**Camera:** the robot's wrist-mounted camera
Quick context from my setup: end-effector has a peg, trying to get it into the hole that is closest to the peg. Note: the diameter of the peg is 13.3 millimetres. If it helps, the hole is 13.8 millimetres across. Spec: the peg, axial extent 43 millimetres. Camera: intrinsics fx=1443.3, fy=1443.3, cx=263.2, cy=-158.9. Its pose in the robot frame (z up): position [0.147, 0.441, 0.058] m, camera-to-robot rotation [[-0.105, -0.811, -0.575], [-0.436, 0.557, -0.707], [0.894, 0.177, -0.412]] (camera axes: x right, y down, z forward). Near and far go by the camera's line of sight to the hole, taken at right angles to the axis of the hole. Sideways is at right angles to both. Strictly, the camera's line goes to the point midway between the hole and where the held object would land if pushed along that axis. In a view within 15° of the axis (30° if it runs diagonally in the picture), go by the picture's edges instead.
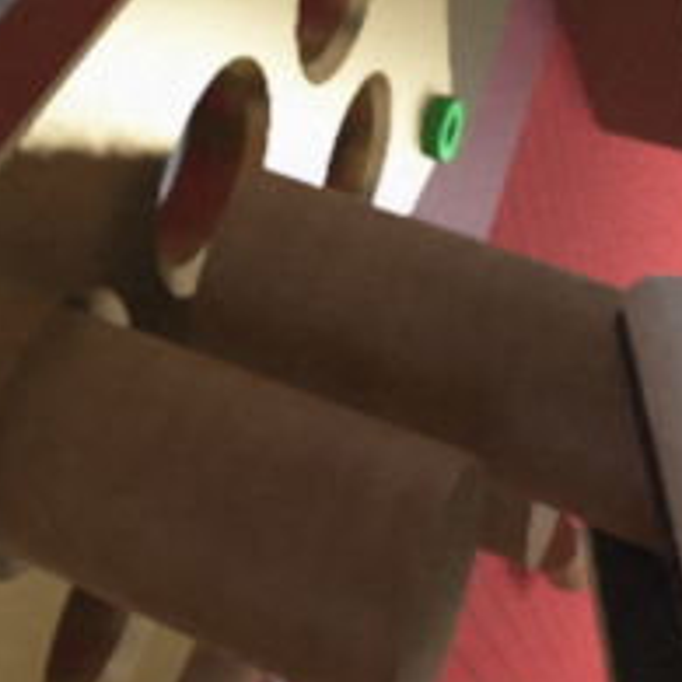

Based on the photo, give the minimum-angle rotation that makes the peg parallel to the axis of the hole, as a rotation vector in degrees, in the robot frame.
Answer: [-1, 5, 0]
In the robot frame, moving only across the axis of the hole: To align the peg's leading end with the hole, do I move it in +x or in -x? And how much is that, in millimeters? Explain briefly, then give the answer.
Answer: Move down in the image ≈ -5.3 mm, along [-0.57, 0.82, 0.00]
Move away from the camera ≈ 0.1 mm, along [-0.82, -0.57, 0.00]
x: -5.3 × -0.57 + 0.1 × -0.82 = 2.9 mm
Final answer: 2.9 mm +x
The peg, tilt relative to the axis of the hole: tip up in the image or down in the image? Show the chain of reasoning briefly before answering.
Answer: Tip at (234, 264)
20 mm back along its center line: (531, 375)
If it were straight, that would be at (530, 364)
The difference has a component of 11.4 px down in the image
At about 17.33 px/mm, that's 11.4 / 17.33 = 0.7 mm
Its rear end leans asin(0.7 / 20) = 2° that way, so its tip points up in the image
Final answer: Up
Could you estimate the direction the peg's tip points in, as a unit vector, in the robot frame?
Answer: [0.08, 0.02, -1.00]
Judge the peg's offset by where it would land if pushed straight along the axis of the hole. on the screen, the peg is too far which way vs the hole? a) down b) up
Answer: a
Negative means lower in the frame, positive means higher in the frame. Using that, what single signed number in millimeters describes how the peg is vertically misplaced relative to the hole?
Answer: -5.3 mm
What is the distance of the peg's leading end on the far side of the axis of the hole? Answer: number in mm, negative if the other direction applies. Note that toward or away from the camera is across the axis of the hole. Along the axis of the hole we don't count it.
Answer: -0.1
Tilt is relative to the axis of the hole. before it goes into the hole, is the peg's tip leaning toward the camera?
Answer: yes
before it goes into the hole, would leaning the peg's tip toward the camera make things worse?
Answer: yes
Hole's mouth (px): (218, 173)
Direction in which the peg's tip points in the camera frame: [-0.91, -0.23, 0.35]
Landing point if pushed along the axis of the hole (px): (193, 251)
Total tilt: 5°
